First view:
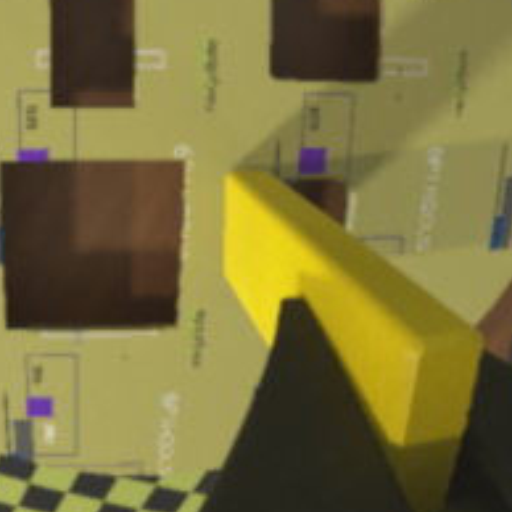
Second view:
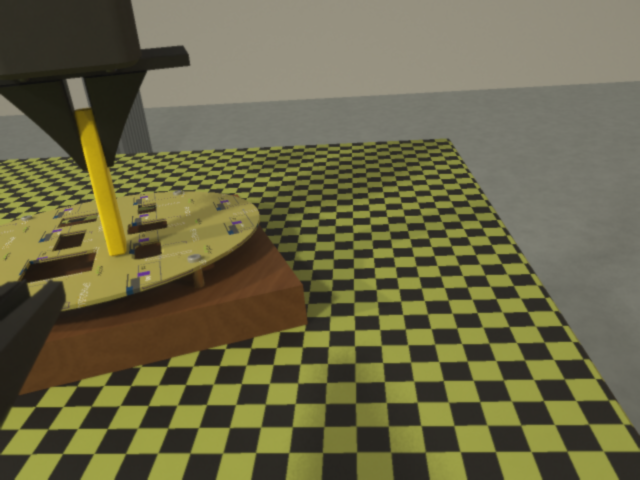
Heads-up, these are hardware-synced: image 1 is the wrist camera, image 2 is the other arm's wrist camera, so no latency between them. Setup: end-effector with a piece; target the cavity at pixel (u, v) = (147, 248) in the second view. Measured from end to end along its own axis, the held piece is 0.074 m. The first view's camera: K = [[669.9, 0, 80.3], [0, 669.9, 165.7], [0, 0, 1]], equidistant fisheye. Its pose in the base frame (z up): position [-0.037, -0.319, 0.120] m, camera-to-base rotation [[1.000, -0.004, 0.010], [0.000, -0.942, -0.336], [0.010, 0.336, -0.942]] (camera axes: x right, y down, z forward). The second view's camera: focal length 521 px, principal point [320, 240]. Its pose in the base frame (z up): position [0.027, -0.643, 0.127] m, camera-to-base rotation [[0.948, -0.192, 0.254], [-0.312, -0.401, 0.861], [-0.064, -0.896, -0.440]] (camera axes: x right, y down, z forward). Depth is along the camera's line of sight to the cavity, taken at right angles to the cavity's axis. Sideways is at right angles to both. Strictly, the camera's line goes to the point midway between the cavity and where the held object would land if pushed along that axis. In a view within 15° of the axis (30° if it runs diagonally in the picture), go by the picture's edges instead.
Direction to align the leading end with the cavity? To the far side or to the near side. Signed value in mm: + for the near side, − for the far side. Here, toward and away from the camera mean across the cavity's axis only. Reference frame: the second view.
6.3
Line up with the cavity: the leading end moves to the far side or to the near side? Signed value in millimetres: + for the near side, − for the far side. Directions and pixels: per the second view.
6.3
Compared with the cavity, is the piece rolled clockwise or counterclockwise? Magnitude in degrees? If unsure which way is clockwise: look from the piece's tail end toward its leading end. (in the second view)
Counterclockwise, 2°
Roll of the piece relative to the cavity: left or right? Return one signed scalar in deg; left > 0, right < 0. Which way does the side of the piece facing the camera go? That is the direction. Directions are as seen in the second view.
-2
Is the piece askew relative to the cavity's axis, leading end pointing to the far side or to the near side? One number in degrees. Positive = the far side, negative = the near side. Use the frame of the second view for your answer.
-2
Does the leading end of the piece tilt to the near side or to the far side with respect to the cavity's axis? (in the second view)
Near side
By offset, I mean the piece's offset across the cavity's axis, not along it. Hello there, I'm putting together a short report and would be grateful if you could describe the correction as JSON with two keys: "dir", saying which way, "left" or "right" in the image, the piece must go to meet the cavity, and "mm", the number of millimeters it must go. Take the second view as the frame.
{"dir": "right", "mm": 14.4}
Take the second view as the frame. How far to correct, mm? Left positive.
-14.4 mm
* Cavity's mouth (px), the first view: [314, 244]
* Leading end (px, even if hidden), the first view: [245, 223]
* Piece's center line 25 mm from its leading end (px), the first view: [283, 266]
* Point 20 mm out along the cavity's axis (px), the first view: [351, 284]
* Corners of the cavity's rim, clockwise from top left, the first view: [287, 180], [352, 179], [337, 304], [275, 307]
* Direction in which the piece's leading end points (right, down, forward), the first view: [-0.01, -0.19, 0.98]
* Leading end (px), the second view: [118, 250]
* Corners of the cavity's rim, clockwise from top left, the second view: [134, 243], [160, 238], [161, 254], [133, 259]
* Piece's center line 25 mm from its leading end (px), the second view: [107, 205]
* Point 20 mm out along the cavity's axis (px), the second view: [139, 213]
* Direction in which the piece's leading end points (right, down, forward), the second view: [0.11, 0.95, 0.30]
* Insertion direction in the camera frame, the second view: [0.10, 0.93, 0.34]
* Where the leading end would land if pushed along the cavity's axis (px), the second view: [118, 251]
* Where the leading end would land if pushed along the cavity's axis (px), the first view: [244, 222]
